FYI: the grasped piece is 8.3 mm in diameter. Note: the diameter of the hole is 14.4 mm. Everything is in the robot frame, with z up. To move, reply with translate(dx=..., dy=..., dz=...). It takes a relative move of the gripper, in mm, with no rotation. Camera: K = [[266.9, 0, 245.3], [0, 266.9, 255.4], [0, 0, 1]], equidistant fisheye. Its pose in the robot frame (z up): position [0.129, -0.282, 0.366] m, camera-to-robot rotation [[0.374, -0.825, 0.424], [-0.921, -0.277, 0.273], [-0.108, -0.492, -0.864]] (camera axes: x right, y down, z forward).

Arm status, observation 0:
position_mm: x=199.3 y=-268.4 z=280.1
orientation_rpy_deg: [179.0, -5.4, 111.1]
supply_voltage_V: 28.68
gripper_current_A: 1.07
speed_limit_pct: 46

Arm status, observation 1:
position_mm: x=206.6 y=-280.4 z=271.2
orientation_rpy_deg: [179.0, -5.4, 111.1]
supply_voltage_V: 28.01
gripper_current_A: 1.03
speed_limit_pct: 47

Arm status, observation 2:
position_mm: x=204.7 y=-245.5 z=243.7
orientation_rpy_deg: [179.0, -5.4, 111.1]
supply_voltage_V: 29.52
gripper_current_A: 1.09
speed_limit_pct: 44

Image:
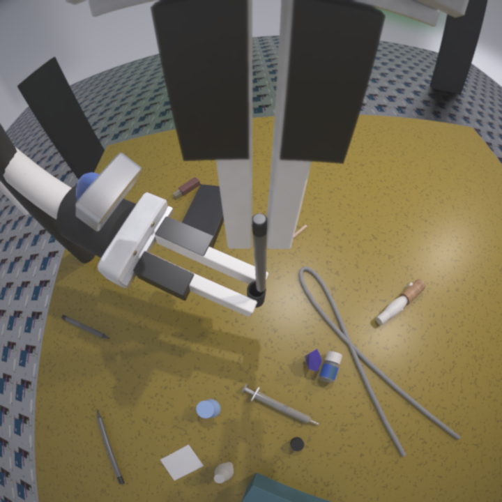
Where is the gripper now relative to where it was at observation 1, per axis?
x=-1.9 y=34.9 z=-27.5
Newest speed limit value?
44%
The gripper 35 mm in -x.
translate(dx=-35.0, dy=0.0, dz=0.0)
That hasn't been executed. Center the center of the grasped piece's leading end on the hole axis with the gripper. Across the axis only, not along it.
translate(dx=2.1, dy=5.1, dz=0.6)
